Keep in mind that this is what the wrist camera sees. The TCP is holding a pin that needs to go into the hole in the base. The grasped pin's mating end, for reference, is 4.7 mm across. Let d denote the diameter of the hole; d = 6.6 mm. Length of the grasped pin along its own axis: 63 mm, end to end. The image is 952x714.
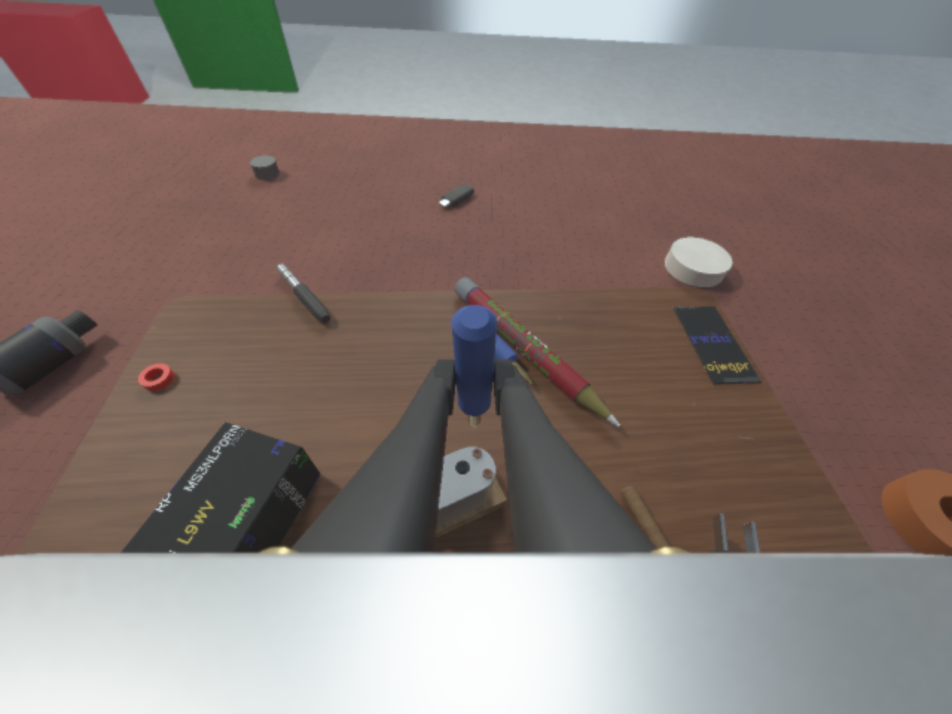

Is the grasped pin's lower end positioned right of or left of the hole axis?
Right
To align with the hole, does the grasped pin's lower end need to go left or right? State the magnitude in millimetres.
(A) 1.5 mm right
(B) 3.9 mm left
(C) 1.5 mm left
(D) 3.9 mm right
B
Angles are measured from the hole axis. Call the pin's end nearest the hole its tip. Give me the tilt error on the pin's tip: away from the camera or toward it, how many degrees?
Away from the camera, 4.9°
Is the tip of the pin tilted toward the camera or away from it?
away
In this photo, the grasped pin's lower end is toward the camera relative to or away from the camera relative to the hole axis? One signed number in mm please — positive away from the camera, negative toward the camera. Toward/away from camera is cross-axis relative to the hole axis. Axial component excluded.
+1.0
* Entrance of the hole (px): (462, 467)
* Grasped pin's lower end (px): (474, 427)
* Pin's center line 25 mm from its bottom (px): (474, 395)
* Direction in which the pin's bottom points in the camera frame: [0.00, 0.54, 0.84]
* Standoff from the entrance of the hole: 34.4 mm
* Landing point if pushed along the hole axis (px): (471, 465)
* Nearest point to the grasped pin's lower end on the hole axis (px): (463, 429)
